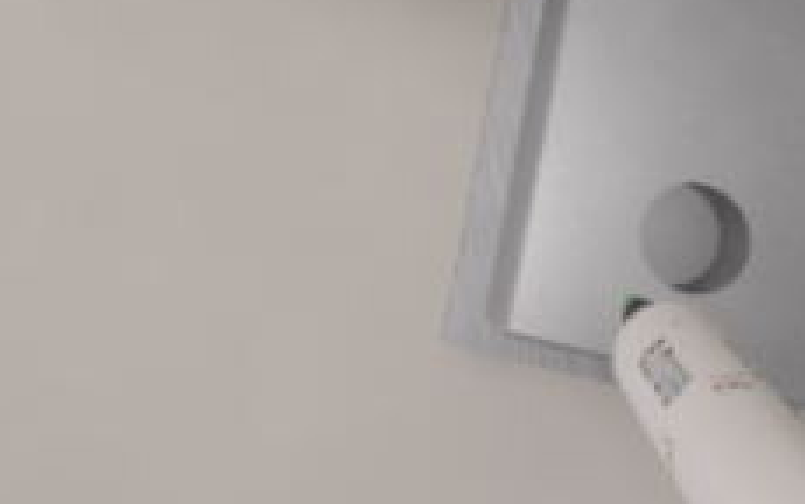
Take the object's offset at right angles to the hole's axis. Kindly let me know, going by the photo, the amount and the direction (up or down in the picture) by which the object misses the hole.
Down, 8 mm
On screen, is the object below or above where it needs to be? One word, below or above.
below
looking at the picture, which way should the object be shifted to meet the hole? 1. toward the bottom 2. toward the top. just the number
2
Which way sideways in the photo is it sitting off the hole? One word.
left
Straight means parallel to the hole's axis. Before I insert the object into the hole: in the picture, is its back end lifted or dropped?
Dropped
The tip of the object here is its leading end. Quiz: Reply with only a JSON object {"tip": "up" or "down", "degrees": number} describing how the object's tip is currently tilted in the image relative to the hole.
{"tip": "up", "degrees": 9}
